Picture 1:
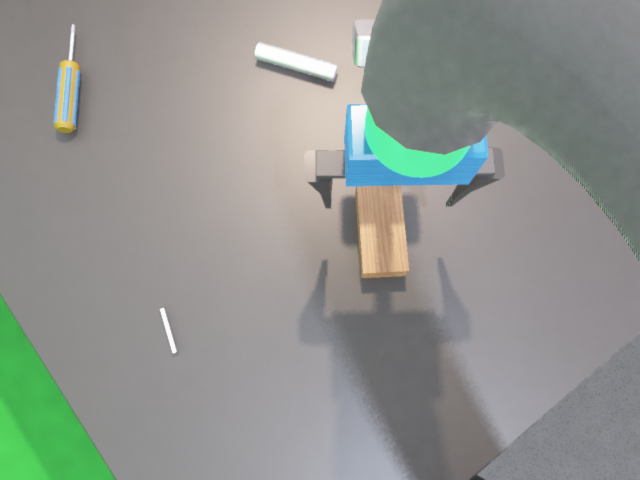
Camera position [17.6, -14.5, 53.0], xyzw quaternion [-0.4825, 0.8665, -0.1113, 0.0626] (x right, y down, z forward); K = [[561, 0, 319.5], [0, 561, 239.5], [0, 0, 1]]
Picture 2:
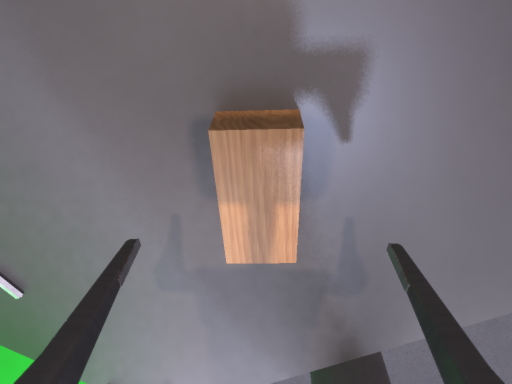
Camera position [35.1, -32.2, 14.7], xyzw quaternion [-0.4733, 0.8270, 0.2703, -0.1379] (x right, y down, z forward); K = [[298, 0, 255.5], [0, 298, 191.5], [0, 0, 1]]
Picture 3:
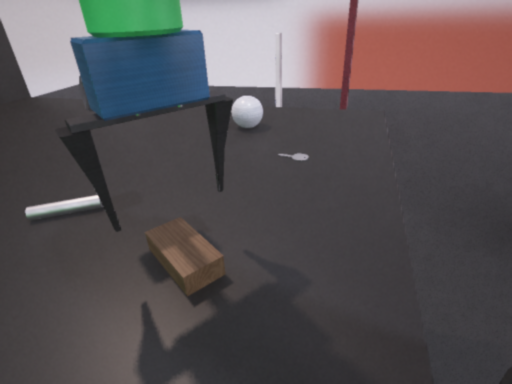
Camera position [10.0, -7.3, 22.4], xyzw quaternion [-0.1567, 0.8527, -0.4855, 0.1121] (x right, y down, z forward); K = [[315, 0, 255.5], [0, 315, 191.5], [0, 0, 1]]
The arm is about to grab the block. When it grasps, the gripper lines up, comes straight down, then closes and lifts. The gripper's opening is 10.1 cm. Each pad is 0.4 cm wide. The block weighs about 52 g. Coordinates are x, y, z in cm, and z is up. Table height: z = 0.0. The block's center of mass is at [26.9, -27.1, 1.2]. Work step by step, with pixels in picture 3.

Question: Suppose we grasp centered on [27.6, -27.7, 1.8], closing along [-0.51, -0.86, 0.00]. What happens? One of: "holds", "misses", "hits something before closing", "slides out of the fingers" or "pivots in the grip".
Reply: Open fingertips: [132, 263] and [222, 223]
Their height above the table: 1.8 cm
Way in: clear.
The fingers overlap it by 0.5 cm from their tips.
Width at the pads: 4.1 cm
Once gripped, the pads press on it head-on.
Weight: about 52 g
Center of mass: [183, 252], 0.9 cm horizontally from the middle of where it's gripped
The pads can hold that.
Answer: holds
